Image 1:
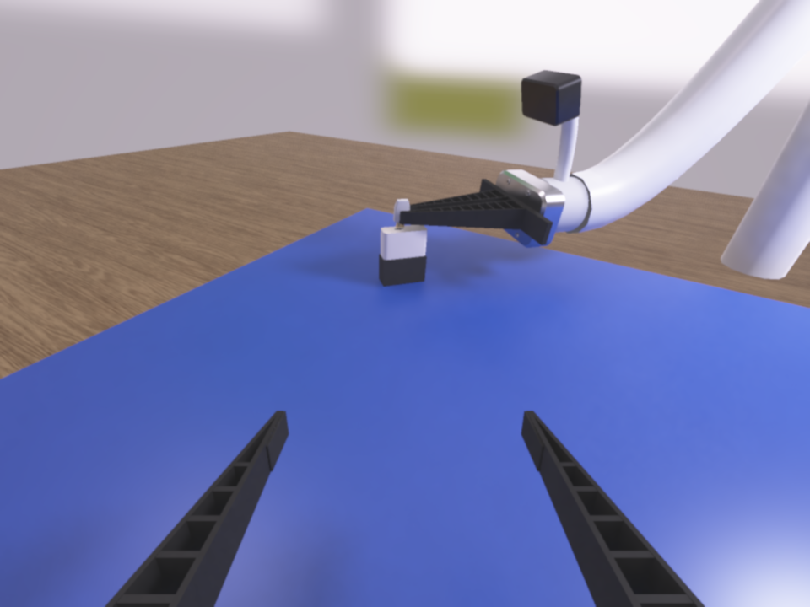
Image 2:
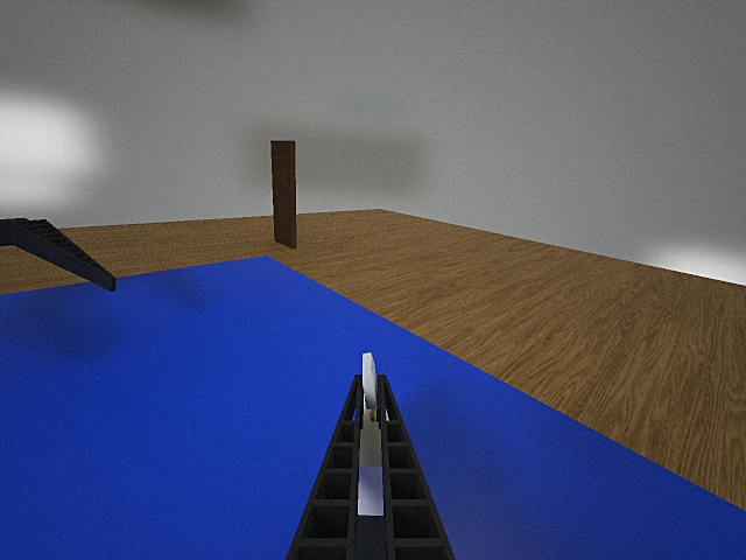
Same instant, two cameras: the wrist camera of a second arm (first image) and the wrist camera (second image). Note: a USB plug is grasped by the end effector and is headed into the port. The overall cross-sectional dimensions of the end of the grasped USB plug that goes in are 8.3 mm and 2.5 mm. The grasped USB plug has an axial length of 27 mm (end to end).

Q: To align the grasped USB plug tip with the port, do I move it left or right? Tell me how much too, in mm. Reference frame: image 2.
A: 0.8 mm right
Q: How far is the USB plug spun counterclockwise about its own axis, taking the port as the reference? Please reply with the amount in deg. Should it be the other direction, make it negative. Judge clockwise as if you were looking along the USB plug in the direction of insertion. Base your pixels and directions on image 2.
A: 0
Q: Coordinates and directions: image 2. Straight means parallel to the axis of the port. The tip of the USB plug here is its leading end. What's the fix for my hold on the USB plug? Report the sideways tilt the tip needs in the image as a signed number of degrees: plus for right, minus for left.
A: -10°
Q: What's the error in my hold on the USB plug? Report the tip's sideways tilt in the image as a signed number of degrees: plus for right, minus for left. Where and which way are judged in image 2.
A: 10°
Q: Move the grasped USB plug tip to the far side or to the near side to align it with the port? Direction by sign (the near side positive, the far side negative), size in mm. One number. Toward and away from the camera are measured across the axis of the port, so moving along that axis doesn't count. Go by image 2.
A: -0.5
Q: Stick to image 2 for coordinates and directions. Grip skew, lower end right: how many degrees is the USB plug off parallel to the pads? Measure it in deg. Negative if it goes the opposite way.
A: 6
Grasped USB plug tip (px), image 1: x=399, y=227
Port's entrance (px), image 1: x=399, y=229
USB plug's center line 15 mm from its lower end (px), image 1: x=401, y=212
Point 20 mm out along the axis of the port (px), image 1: x=400, y=208
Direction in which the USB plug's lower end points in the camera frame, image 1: [-0.10, 0.74, 0.67]
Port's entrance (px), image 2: x=375, y=414
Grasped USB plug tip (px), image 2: x=373, y=411
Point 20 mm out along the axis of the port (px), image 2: x=378, y=377
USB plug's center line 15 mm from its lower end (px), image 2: x=370, y=383
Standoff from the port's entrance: 2.0 mm
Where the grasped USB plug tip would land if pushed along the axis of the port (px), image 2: x=373, y=415
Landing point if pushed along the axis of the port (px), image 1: x=399, y=229
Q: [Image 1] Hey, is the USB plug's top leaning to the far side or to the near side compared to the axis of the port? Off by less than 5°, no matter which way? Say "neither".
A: Near side
